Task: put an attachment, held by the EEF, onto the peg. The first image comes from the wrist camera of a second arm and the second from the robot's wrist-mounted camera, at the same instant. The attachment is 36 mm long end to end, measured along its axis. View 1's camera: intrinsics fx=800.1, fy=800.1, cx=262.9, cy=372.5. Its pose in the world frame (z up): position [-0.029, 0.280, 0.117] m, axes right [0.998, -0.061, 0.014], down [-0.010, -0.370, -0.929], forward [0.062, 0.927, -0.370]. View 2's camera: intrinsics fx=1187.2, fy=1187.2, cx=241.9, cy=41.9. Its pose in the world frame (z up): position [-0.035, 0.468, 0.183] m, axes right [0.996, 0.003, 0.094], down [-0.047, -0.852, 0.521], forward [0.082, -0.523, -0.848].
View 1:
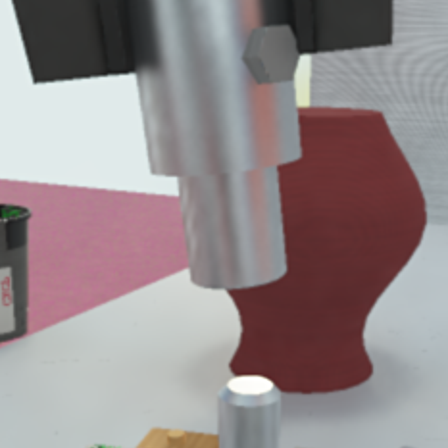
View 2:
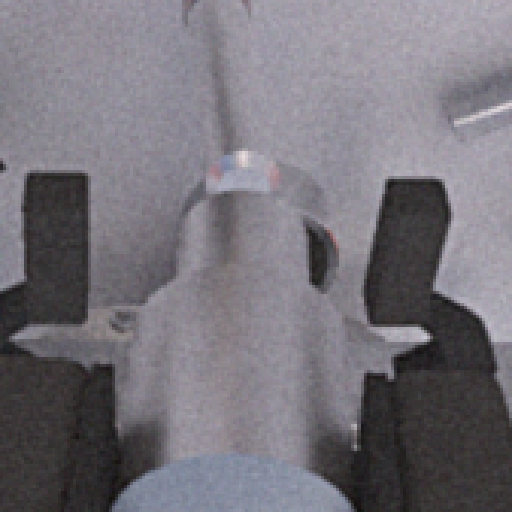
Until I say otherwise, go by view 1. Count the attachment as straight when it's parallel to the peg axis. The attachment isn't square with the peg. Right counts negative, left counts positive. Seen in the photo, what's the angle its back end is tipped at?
7°

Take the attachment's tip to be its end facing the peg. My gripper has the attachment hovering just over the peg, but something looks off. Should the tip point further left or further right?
Further left.

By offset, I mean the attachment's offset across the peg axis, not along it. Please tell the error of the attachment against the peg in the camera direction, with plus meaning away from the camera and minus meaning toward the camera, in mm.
+5 mm

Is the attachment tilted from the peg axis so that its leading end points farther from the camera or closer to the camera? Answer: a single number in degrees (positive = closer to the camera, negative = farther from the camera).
0

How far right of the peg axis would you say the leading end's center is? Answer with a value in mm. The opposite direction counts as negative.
-2

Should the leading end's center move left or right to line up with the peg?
right
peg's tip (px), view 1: (249,384)
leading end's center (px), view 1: (238,276)
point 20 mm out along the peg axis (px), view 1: (251,242)
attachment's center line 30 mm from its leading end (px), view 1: (211,41)
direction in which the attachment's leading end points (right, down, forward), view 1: [0.10, 0.93, 0.36]
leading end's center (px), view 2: (243,238)
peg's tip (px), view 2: (243,188)
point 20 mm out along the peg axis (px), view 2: (262,311)
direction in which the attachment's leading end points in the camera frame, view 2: [0.02, -0.51, 0.86]
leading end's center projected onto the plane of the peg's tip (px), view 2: (231,155)
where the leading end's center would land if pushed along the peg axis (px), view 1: (238,372)

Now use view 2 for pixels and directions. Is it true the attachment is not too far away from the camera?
Yes

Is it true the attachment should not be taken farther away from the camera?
No
